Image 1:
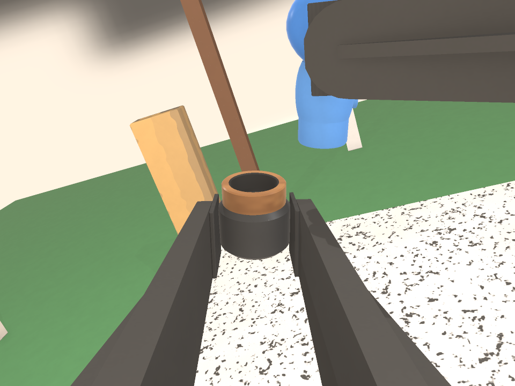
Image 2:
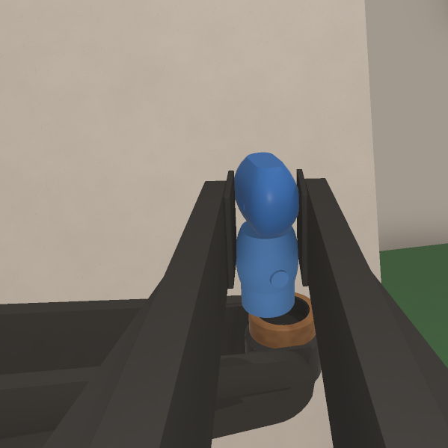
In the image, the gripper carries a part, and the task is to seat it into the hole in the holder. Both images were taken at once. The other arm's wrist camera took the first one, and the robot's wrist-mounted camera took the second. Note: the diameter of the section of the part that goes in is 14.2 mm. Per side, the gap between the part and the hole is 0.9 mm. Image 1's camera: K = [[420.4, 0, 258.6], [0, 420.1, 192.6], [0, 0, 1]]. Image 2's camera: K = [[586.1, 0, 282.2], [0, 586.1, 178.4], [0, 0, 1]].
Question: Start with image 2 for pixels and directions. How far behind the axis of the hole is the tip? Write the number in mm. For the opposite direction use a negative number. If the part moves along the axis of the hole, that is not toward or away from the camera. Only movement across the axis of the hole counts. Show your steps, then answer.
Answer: Image 2: tip at (268,303), hole at (282,309)
Image 1: tip at (322,141), hole at (253,181)
Let g be the gap along the axis, d the offset away from image 2's camera, and s the offset to the right in image 2
s ≈ -4.2 mm
In image 2 it looks 1.6 mm out along the axis: 0.83 g + 0.56 d + 0.01 s = 1.6
In image 1 it looks 20.2 mm across the axis (right is positive): -0.93 d + 0.36 s = 20.2
Solving: g = 17.7 mm, d = -23.3 mm
Answer: -23.3

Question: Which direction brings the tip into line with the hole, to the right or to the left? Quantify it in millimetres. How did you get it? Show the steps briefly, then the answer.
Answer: Tip at (268,303), hole at (282,309)
Gap along the axis ≈ 17.7 mm
Pushed straight in, it lands at (269,357)
Its miss has a component of 14.2 px to the left
Scale that way ≈ 3.37 px/mm
Offset = 14.2 / 3.37 = 4.2 mm
Answer: 4.2 mm right
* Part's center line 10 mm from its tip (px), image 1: (323,107)
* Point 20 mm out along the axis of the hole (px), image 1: (252,123)
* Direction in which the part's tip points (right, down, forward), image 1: [0.01, 0.91, 0.41]
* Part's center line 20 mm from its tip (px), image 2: (266,236)
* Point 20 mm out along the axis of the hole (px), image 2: (282,253)
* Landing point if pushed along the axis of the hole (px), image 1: (319,196)
